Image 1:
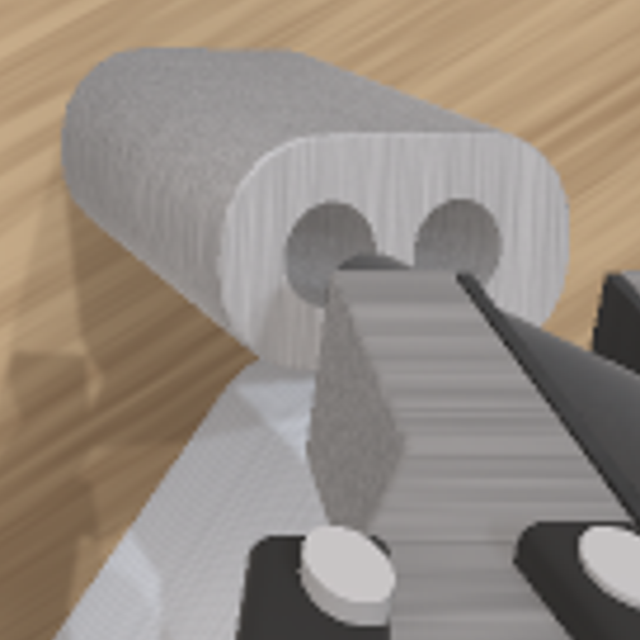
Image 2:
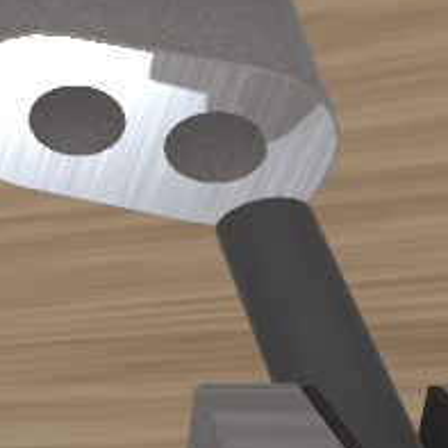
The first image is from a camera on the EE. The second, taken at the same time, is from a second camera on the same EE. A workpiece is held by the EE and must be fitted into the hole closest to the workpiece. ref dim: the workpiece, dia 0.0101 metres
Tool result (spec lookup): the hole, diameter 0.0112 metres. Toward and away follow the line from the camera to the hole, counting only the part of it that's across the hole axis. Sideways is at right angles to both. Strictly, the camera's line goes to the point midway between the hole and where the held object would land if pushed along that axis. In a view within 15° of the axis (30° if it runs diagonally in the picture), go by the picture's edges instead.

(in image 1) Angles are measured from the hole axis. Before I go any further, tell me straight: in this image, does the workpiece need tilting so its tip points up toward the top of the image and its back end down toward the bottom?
Yes
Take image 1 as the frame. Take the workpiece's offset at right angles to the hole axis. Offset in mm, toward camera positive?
2.7 mm
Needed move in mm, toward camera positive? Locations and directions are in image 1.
-2.7 mm
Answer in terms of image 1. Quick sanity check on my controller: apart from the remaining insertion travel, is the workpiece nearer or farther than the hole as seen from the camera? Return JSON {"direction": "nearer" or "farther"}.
{"direction": "nearer"}
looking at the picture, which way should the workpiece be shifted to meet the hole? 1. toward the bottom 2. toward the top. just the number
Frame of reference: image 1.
2
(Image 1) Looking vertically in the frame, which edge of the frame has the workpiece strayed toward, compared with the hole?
The bottom edge
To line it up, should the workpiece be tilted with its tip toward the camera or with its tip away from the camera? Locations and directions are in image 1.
Tilt it 17° with its tip toward the camera.
